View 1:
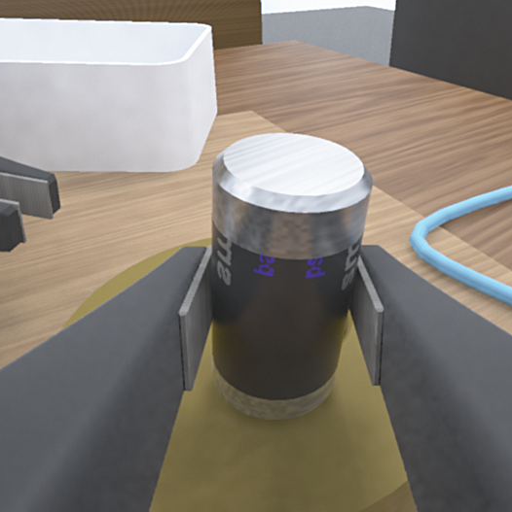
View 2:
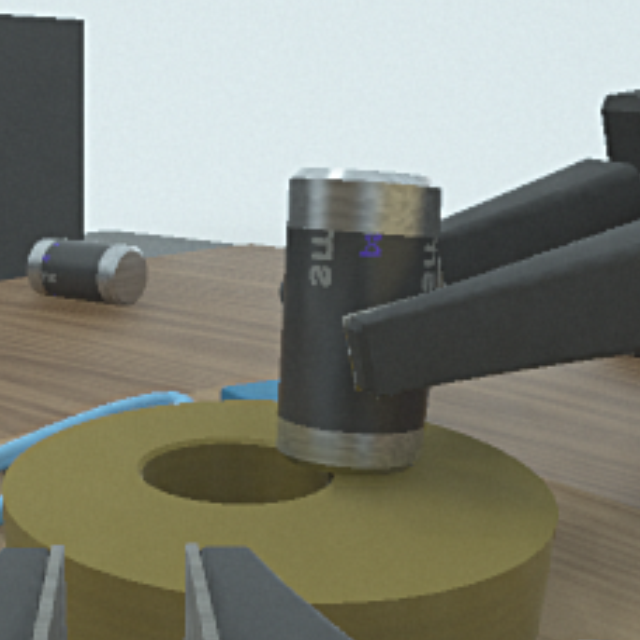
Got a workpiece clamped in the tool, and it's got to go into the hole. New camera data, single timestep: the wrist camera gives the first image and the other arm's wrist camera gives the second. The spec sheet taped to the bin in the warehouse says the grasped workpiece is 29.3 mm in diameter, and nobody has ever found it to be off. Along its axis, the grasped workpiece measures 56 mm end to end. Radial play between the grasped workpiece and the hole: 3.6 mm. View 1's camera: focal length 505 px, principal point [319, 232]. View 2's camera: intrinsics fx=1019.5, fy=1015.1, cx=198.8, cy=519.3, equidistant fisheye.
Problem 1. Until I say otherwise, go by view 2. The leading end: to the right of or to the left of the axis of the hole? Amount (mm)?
22 mm right

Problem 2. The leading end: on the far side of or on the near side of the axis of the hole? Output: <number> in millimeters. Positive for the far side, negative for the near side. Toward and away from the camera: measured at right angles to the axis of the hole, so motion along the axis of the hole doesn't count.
5

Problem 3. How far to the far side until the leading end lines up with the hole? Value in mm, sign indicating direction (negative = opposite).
-5

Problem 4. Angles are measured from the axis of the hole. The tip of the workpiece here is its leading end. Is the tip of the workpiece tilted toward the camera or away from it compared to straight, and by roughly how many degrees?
Toward the camera, 5°
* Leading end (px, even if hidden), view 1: [274, 373]
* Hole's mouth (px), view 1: [284, 315]
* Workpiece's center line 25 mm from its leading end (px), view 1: [281, 293]
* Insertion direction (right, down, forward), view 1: [-0.03, 0.86, 0.52]
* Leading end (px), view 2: [348, 458]
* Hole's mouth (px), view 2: [235, 467]
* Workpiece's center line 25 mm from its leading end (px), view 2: [356, 334]
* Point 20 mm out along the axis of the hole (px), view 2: [238, 368]
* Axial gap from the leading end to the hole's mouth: 1 mm
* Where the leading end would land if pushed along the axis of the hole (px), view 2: [347, 464]
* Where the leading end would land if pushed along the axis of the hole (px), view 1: [274, 376]
